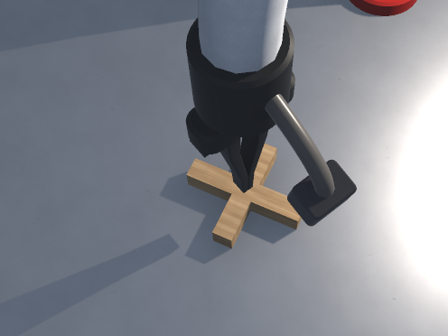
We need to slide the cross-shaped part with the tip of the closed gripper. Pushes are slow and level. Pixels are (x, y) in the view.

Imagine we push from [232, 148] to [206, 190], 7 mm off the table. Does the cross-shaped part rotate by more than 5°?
Yes
